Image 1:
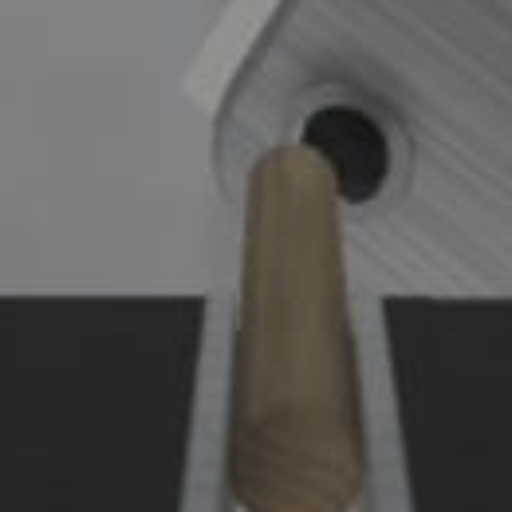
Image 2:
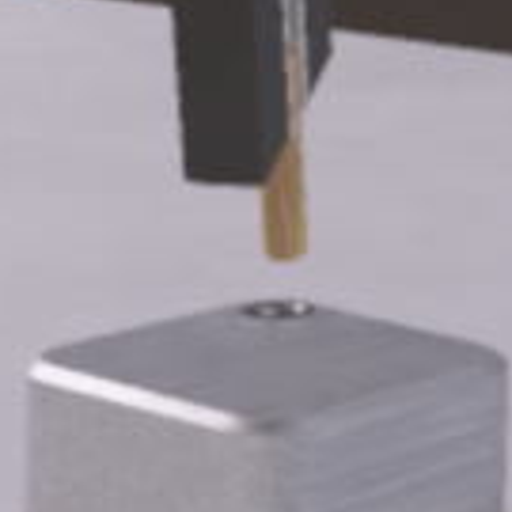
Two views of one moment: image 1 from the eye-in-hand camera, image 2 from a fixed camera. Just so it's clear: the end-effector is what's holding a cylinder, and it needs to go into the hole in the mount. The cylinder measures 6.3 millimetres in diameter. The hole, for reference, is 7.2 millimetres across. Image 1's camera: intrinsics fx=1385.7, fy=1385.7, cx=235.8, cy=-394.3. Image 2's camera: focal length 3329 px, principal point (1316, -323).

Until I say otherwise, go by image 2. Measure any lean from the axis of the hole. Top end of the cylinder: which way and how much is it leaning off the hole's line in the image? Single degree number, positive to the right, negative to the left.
-4°
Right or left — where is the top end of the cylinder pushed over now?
It is pushed over to the left.
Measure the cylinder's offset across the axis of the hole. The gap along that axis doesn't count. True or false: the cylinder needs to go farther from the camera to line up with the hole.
False
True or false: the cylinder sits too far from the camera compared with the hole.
True
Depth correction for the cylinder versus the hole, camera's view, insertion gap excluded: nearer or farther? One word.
nearer
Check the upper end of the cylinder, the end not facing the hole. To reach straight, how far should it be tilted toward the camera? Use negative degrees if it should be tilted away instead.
-20°
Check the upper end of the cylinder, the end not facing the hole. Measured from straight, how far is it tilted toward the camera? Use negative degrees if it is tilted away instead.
20°
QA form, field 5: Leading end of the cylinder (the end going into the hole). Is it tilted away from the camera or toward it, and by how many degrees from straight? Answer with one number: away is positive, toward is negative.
20°
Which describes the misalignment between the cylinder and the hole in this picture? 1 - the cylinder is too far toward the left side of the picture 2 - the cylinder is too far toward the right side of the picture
2
